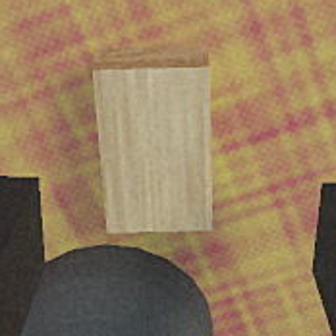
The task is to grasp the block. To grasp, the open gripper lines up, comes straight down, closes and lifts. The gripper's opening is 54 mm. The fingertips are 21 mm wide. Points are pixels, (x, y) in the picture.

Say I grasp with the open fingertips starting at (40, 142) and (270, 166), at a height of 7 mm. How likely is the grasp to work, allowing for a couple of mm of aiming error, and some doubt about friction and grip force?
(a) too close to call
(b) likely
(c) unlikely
b
